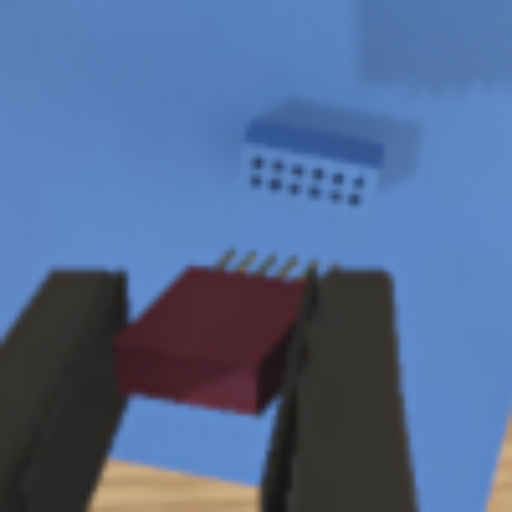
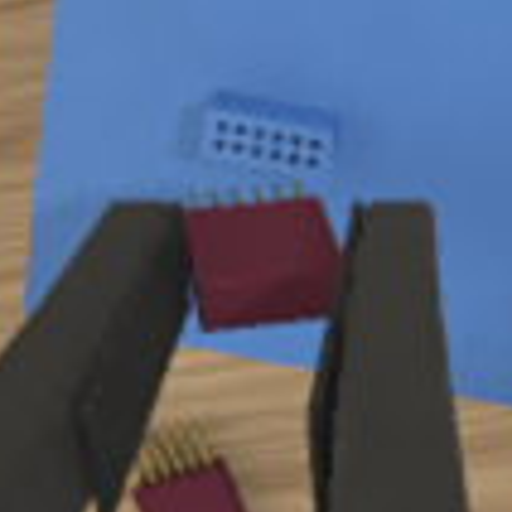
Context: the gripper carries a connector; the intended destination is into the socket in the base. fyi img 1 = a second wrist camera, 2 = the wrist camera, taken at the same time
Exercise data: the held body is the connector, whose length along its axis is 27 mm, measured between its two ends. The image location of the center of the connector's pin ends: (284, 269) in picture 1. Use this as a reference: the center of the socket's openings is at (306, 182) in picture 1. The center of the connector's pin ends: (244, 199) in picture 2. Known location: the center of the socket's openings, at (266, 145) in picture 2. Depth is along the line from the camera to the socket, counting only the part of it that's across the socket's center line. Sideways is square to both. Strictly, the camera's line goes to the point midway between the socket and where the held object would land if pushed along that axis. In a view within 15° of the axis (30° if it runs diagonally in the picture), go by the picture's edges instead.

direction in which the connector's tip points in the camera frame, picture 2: [-0.27, -0.37, 0.89]
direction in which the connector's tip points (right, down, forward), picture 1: [0.27, -0.38, 0.88]
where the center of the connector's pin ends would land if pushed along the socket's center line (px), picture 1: (304, 189)
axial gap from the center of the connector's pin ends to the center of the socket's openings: 22 mm
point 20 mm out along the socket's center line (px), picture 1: (288, 255)
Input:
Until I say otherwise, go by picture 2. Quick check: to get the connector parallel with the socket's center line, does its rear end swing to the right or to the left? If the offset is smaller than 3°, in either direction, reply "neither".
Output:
left
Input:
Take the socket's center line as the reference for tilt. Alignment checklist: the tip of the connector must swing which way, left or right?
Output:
right
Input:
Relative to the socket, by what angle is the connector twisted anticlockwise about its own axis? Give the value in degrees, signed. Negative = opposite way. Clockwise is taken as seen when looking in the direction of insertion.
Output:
12
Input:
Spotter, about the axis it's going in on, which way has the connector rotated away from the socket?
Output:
Counterclockwise
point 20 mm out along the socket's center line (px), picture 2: (244, 201)
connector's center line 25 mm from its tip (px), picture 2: (271, 291)
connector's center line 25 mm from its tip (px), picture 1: (193, 370)
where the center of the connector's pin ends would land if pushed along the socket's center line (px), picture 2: (268, 138)
